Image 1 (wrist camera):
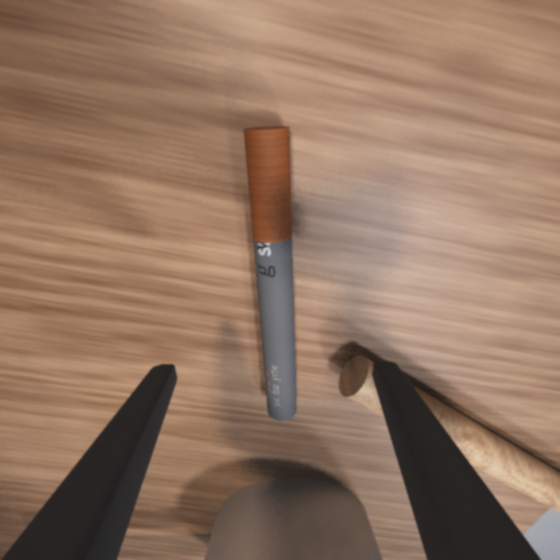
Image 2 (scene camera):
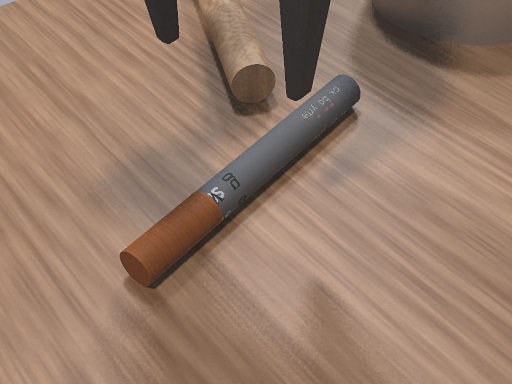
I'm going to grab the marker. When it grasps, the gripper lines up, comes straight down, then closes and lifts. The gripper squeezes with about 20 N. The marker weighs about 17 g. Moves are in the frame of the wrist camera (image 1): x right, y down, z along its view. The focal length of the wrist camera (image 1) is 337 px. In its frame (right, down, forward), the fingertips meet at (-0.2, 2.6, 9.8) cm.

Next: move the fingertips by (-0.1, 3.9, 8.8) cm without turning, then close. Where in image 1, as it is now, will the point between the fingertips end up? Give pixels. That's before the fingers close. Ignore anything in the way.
(274, 397)

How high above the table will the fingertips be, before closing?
0.4 cm

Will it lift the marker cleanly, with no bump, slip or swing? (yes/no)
yes
